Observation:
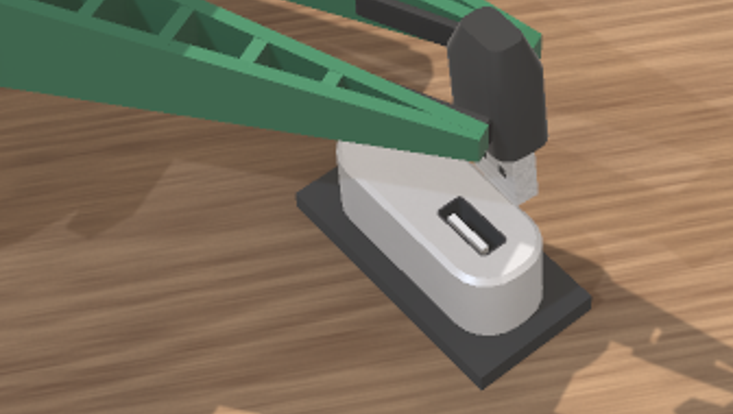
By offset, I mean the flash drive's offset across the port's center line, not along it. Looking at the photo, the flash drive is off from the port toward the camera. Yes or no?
Yes

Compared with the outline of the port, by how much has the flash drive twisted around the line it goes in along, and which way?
Clockwise, 4°.

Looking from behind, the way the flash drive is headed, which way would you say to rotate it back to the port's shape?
Counterclockwise.

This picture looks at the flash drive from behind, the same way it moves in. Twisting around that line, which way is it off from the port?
Clockwise.

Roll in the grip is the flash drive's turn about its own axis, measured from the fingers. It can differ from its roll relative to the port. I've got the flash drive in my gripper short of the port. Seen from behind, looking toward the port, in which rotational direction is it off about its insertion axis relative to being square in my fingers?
Clockwise

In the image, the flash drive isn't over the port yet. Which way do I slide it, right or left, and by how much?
Left, 6 mm

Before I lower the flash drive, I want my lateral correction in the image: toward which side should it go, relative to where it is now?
The left.

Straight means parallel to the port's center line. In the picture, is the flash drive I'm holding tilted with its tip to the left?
No

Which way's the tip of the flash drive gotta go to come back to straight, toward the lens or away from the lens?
Away
